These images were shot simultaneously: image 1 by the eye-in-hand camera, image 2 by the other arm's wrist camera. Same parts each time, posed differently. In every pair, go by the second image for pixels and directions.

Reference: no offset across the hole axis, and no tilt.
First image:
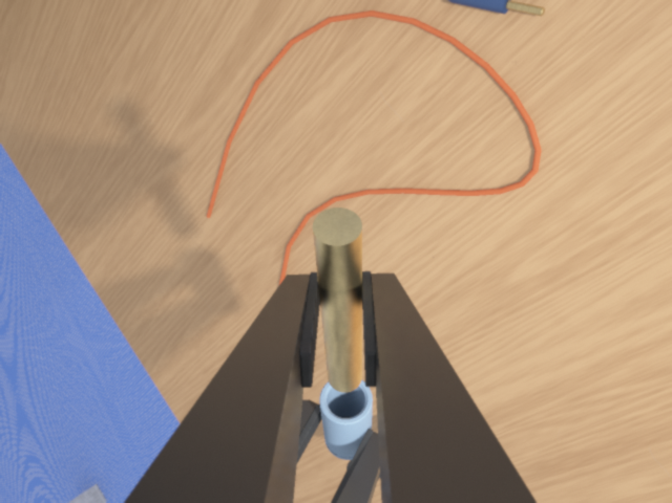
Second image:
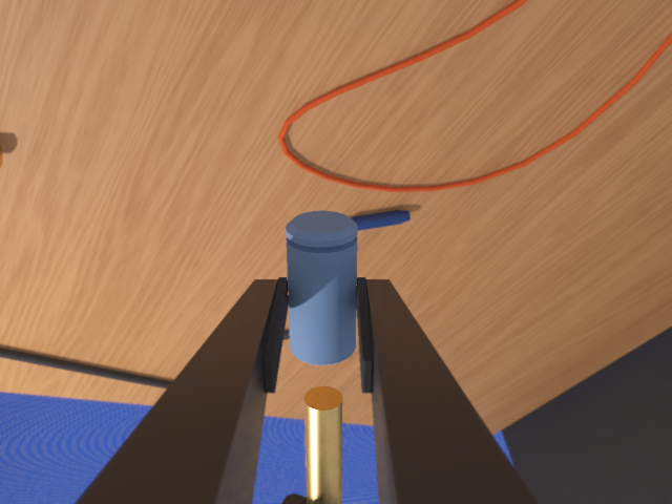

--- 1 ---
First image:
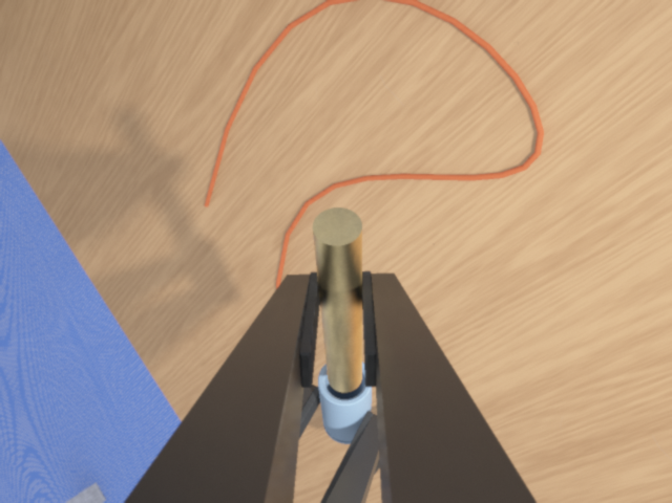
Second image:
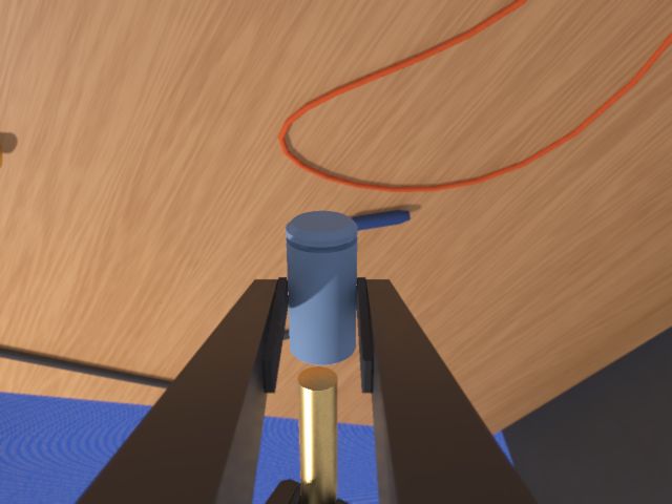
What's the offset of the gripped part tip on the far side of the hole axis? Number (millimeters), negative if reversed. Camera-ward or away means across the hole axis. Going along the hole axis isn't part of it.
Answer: -2.5
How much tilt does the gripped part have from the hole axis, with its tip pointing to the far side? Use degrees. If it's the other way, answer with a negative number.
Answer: 0
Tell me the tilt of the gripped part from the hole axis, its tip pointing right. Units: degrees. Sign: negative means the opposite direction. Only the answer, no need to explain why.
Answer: 0
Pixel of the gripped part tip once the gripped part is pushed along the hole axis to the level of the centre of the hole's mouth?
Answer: (317, 352)
